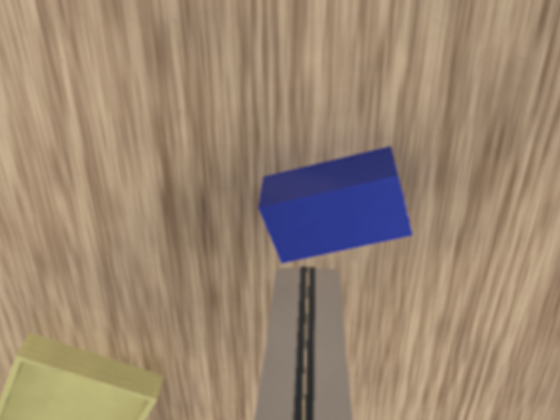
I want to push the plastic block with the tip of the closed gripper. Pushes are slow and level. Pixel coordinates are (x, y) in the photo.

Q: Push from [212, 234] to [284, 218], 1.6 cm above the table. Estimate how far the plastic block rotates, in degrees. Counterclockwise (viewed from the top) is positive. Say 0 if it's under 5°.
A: 0
